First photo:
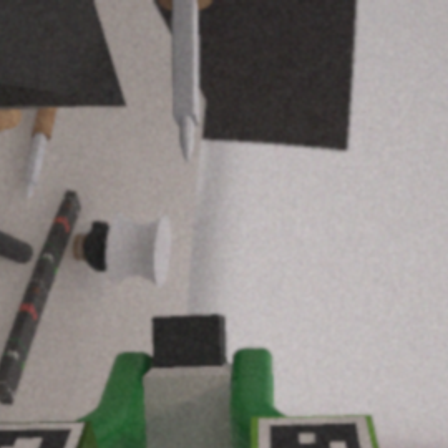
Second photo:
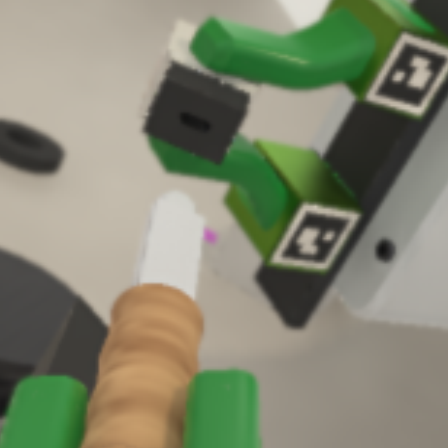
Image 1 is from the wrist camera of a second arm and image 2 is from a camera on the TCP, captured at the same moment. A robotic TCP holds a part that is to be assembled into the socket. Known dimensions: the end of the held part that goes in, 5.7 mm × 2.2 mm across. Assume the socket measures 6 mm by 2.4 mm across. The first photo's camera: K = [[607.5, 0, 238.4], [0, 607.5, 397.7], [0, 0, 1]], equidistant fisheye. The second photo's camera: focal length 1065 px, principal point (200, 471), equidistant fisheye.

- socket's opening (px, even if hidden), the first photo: (190, 315)
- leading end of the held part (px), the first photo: (186, 160)
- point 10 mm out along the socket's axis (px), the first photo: (189, 262)
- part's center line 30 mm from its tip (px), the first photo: (185, 22)
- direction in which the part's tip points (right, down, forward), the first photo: [0.03, 0.99, 0.12]
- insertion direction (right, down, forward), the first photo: [0.03, 0.99, 0.12]
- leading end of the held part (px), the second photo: (179, 195)
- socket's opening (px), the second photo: (194, 122)
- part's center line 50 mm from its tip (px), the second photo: (145, 388)
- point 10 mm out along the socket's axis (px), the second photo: (189, 144)
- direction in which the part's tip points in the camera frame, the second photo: [0.06, -0.65, 0.76]
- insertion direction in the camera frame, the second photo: [0.07, -0.65, 0.75]
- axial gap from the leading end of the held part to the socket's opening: 30 mm
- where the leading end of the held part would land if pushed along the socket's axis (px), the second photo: (194, 122)
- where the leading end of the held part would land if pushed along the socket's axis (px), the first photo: (190, 315)
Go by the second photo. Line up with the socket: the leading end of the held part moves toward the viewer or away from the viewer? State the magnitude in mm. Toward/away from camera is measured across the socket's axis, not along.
0 mm
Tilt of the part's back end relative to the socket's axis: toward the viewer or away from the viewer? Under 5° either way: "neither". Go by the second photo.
neither
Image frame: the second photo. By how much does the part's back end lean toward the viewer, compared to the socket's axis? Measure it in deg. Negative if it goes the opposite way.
0
